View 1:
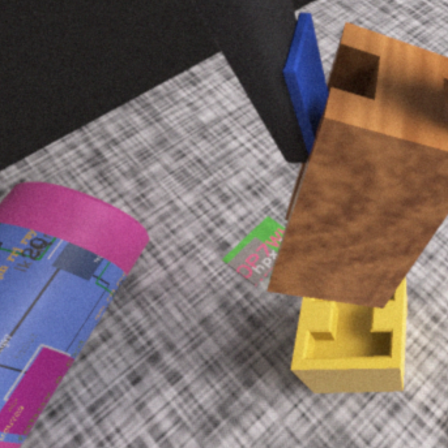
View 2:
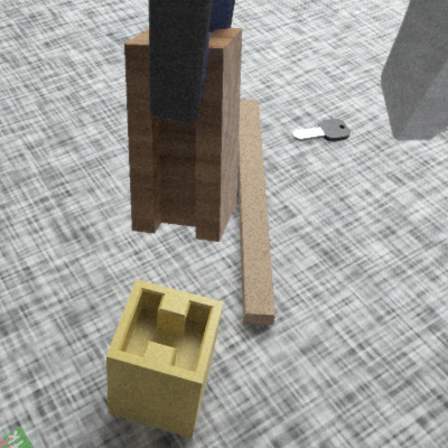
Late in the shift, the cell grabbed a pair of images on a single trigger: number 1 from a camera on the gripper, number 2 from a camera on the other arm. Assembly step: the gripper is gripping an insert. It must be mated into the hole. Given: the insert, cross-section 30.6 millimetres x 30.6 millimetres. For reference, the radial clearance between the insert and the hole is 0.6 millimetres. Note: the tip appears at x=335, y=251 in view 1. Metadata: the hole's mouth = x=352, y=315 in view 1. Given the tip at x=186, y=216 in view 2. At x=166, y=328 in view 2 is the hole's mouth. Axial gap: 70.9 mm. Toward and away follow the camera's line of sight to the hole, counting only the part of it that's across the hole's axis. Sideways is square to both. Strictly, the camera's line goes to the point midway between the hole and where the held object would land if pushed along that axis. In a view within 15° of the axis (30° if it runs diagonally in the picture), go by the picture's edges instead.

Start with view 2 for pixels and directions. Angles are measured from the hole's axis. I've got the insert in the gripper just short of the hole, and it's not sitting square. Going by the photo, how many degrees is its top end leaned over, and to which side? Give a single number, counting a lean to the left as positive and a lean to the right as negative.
5°
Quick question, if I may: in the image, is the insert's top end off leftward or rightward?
It is off 5° leftward.
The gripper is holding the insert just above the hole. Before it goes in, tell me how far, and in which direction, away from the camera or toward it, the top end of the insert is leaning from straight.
21 degrees, away from the camera
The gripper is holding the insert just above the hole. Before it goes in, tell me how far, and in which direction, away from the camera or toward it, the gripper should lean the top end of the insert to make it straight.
21 degrees, toward the camera
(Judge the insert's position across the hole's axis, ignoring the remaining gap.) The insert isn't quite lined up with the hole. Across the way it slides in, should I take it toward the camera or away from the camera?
toward
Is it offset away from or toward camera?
Away
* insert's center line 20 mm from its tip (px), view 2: x=186, y=164
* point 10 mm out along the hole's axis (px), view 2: x=168, y=315
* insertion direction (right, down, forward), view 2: [-0.04, 0.70, 0.71]
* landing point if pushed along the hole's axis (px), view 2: x=175, y=324
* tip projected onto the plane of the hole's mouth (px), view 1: x=358, y=322
